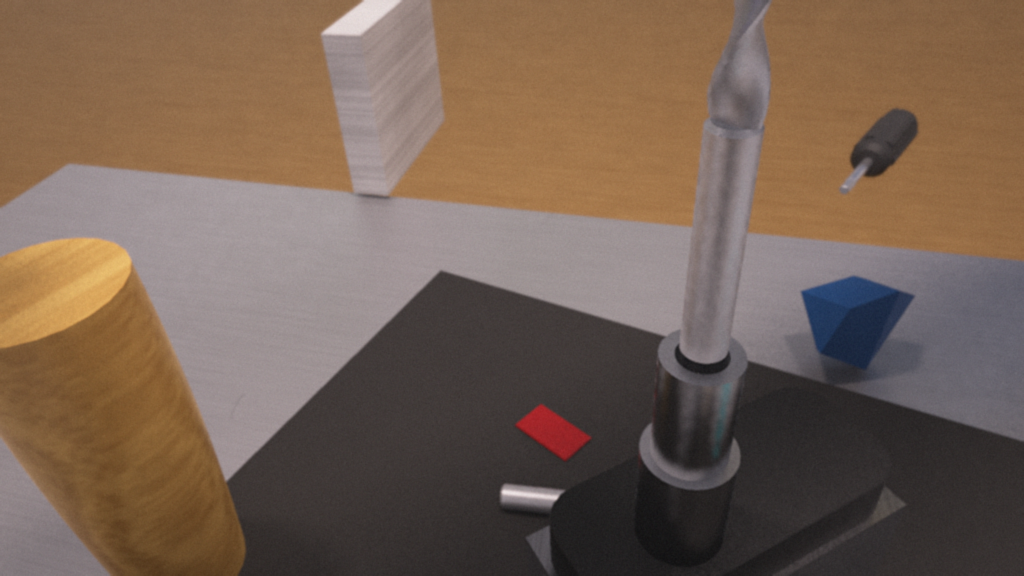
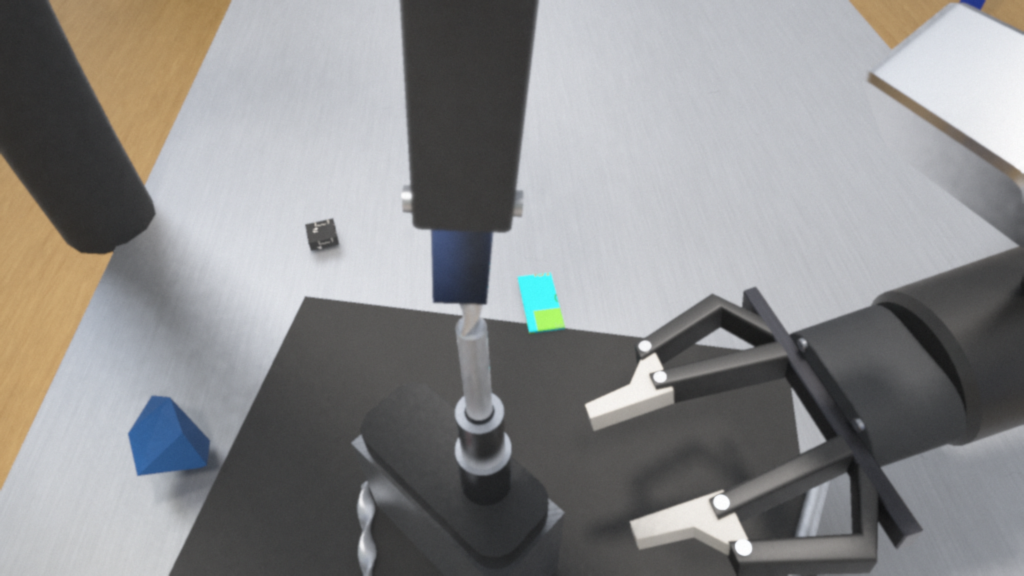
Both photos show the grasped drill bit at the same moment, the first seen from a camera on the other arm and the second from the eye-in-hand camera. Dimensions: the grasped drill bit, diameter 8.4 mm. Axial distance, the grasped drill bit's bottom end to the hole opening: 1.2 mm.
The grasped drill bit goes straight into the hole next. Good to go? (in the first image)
Yes. It's lined up and straight, so guide it straight in.
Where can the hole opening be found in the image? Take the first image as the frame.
(702, 355)
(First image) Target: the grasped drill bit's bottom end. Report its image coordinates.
(703, 350)
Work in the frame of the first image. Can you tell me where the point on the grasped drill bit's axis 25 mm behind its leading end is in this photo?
(719, 231)
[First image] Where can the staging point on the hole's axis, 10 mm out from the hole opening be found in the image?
(708, 311)
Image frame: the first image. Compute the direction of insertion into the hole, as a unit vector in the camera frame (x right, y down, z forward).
[0.05, 0.79, 0.61]
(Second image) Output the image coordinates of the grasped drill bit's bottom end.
(479, 409)
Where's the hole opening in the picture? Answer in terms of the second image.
(479, 411)
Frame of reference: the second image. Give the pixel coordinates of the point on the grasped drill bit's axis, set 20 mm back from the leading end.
(475, 374)
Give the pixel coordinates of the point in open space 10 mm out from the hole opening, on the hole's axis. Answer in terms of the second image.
(477, 394)
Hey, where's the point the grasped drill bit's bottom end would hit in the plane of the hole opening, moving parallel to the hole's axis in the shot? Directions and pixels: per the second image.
(479, 411)
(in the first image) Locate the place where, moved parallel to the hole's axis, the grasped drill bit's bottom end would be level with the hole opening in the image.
(702, 355)
